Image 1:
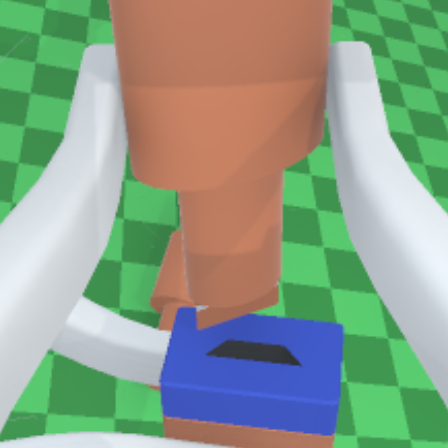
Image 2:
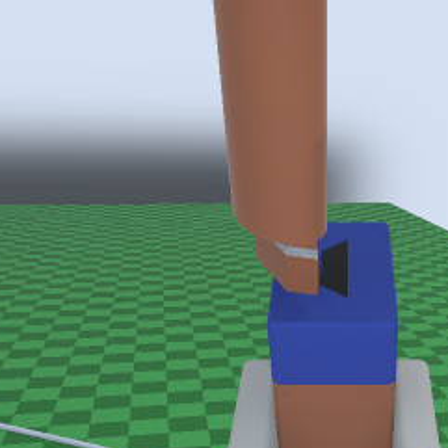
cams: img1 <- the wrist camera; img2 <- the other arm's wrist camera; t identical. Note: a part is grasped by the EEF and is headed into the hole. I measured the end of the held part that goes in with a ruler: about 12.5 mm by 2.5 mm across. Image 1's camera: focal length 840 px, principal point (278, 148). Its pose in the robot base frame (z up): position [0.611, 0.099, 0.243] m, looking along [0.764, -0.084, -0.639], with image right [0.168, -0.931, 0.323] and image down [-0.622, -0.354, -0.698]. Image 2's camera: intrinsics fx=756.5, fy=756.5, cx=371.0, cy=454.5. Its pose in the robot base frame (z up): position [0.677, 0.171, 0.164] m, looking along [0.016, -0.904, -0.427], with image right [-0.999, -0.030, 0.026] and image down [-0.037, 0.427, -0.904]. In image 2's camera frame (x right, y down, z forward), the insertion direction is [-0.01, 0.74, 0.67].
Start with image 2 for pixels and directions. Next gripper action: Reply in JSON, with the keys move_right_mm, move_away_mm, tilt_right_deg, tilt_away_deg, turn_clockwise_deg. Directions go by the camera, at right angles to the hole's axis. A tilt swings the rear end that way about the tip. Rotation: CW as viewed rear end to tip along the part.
{"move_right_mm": 6.0, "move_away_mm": 3.3, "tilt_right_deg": -1, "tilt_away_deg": 1, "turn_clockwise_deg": 29}
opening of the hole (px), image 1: (254, 351)
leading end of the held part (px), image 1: (235, 311)
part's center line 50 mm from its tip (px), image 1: (226, 15)
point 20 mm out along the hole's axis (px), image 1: (258, 253)
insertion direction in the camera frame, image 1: [-0.04, 0.77, 0.63]
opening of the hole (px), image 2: (333, 267)
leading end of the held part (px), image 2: (281, 272)
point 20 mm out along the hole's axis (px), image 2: (330, 84)
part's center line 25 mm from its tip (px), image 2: (269, 23)
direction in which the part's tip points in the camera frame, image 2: [-0.04, 0.73, 0.69]
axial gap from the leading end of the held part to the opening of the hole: 1 mm
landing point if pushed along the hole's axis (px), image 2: (282, 282)
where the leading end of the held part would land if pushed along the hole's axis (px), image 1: (235, 316)
